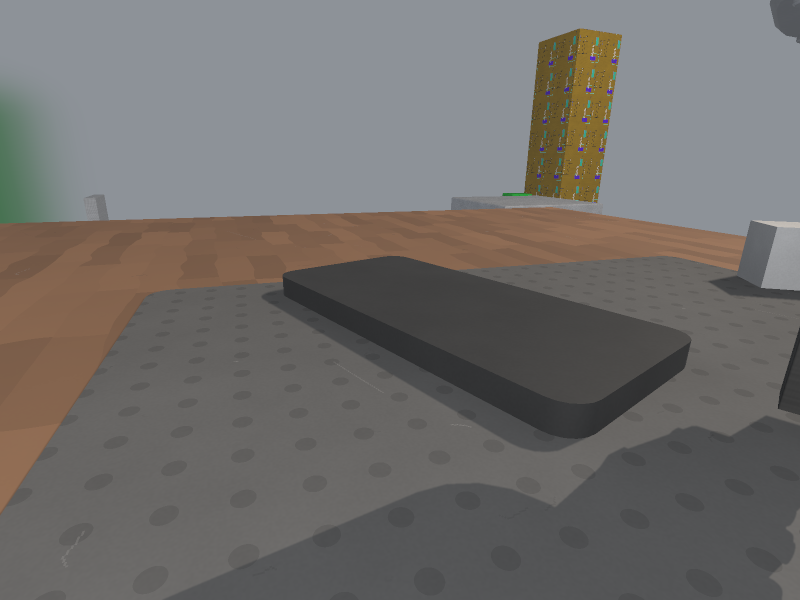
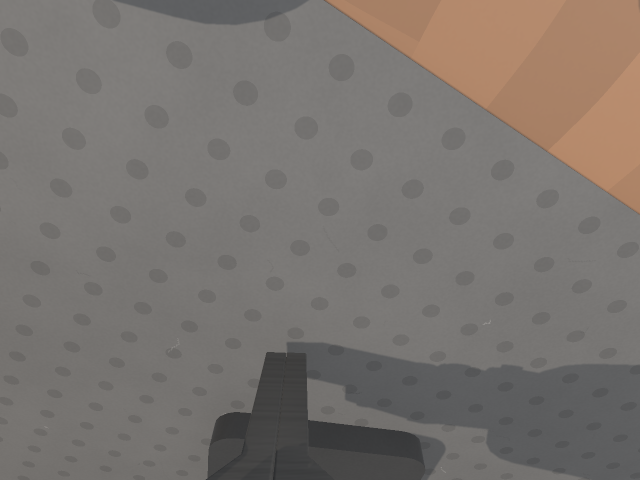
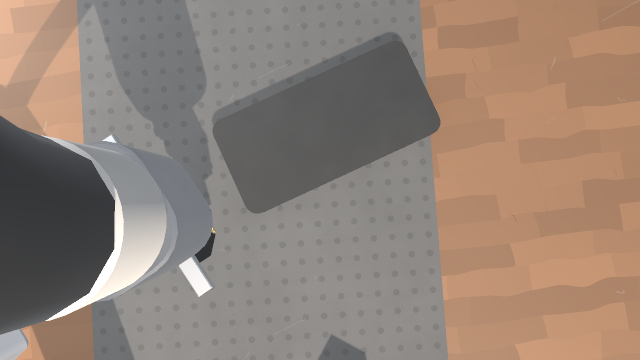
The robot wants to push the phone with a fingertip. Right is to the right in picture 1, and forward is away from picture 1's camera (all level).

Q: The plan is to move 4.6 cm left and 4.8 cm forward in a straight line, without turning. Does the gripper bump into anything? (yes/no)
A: yes
